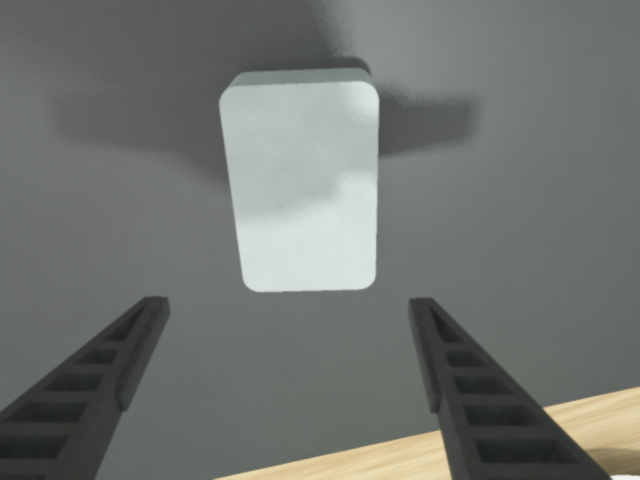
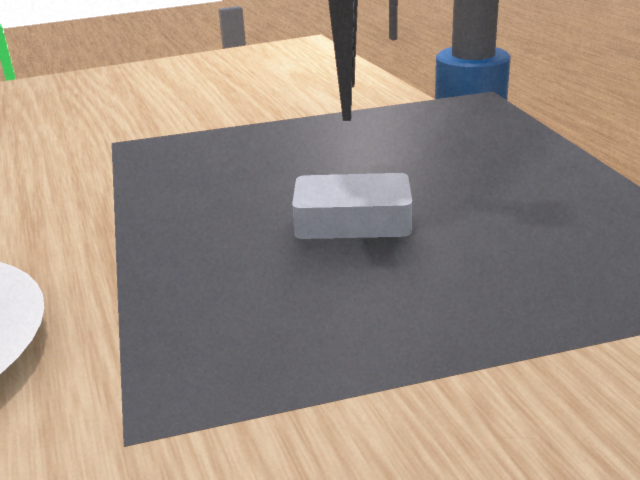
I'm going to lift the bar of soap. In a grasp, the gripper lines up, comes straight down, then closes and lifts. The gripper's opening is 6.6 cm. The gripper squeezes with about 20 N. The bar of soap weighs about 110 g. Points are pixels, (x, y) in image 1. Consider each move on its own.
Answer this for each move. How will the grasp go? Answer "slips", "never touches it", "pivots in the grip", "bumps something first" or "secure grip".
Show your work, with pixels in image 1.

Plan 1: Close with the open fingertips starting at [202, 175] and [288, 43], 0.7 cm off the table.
Way in: clear.
The fingers overlap it by 1.9 cm from their tips.
They meet a corner or a slope.
That's too steep for friction to hold.
Answer: slips

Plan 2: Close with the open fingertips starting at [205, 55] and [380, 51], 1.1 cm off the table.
Way in: clear.
Between the pads: nothing. They close 0.5 cm to the side of it.
Answer: never touches it

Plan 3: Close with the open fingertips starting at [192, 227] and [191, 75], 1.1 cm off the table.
Way in: clear.
Between the pads: nothing. They close 1.1 cm to the side of it.
Answer: never touches it

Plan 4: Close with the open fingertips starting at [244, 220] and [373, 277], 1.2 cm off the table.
Way in: a finger hits the bar of soap at [241, 230].
Answer: bumps something first

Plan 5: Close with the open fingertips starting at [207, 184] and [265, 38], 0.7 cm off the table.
Way in: clear.
The fingers overlap it by 1.9 cm from their tips.
They meet a corner or a slope.
That's too steep for friction to hold.
Answer: slips

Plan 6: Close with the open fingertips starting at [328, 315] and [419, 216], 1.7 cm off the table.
Way in: clear.
The fingers overlap it by 0.9 cm from their tips.
They meet a corner or a slope.
That's too steep for friction to hold.
Answer: slips
